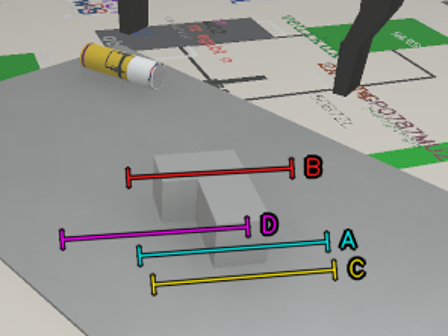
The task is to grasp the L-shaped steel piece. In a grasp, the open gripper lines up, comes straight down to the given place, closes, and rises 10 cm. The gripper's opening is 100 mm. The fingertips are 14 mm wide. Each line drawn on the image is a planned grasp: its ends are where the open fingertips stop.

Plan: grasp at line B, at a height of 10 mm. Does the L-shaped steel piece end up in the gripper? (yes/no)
no
